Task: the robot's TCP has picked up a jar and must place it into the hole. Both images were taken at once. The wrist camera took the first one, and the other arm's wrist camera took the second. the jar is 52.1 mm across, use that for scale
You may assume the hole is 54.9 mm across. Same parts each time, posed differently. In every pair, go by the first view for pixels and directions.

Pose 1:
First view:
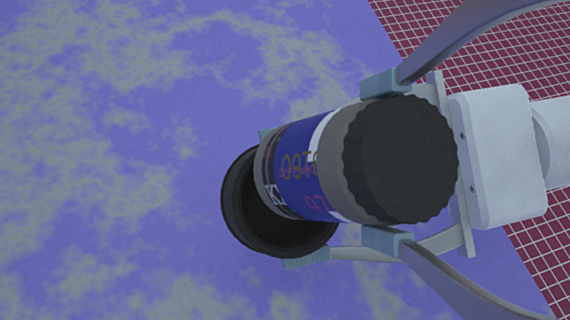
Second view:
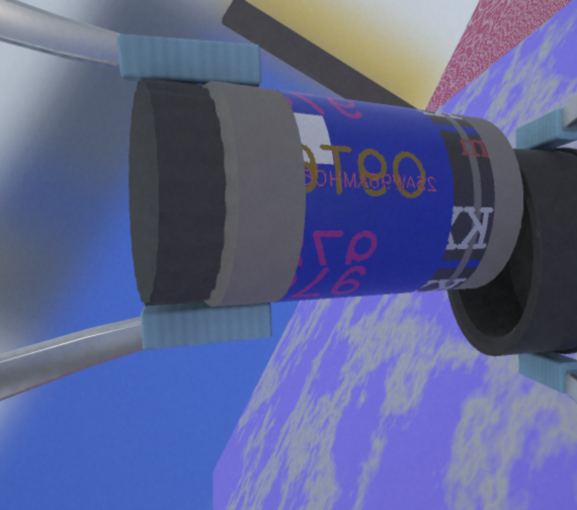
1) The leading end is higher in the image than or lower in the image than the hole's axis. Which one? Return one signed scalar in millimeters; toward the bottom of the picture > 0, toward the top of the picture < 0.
-15.3

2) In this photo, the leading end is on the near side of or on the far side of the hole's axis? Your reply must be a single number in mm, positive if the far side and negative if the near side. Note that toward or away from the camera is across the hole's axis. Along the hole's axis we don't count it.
0.8
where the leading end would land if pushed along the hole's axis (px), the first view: (292, 171)
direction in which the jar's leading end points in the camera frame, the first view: [-0.51, 0.09, 0.86]

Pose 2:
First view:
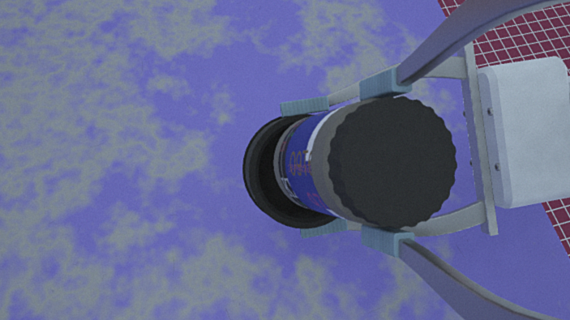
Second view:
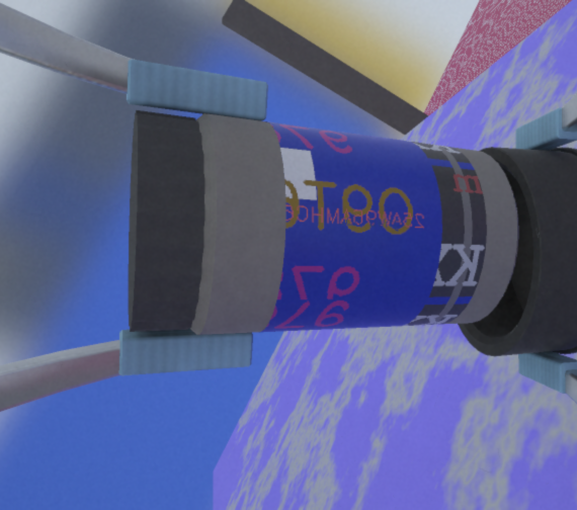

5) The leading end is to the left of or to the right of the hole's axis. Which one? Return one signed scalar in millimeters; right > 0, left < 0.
4.8

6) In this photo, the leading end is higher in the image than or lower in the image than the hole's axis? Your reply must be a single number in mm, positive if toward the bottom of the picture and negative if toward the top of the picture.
-5.4
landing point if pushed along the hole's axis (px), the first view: (314, 162)
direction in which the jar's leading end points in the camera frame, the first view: [-0.32, 0.03, 0.95]

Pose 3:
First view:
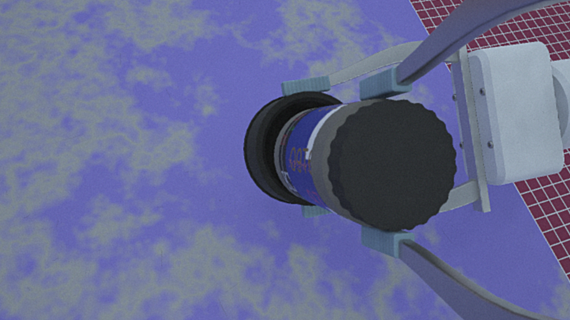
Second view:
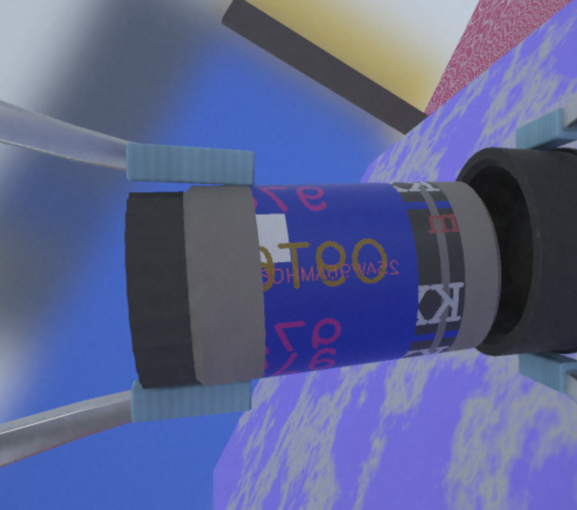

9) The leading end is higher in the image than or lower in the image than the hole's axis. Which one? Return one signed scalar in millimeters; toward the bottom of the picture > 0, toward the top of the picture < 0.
3.9

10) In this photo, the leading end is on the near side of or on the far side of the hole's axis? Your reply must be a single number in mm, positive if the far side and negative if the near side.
1.0
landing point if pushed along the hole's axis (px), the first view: (314, 155)
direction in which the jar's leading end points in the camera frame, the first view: [-0.31, -0.04, 0.95]
